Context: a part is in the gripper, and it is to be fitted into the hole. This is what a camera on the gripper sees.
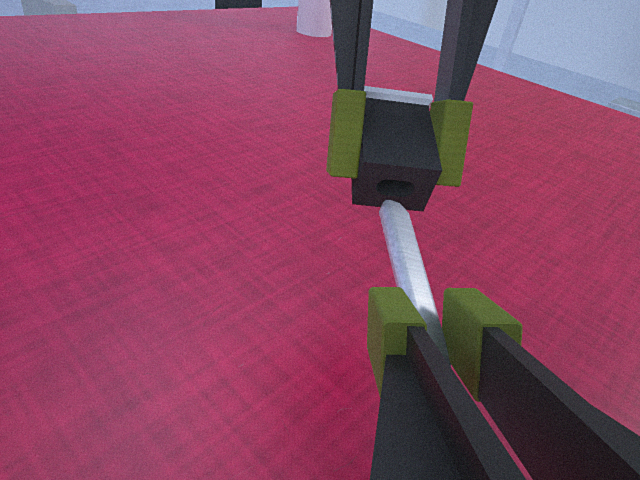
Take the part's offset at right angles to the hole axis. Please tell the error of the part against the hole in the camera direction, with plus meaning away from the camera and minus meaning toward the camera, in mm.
-1.5 mm
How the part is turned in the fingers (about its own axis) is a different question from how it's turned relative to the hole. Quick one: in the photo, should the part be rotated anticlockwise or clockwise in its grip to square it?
It should be rotated anticlockwise in its grip.
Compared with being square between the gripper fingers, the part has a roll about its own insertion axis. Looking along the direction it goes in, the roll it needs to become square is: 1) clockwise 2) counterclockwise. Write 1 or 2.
2
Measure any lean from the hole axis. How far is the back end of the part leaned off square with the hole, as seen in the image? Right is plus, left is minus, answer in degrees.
7°
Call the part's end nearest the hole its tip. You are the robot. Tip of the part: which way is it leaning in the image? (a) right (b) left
b
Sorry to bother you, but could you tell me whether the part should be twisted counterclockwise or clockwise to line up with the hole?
Counterclockwise
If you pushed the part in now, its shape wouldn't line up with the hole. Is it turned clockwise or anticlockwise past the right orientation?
It's turned clockwise past it.
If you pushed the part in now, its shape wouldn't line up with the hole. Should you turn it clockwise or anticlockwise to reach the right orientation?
Turn it anticlockwise.
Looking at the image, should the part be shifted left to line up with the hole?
No
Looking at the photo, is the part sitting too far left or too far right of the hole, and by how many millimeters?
Too far left, 1.8 mm
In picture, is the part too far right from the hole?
No
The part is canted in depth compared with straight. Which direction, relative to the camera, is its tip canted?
Toward the camera
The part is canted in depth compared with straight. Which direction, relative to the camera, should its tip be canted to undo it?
Away from the camera
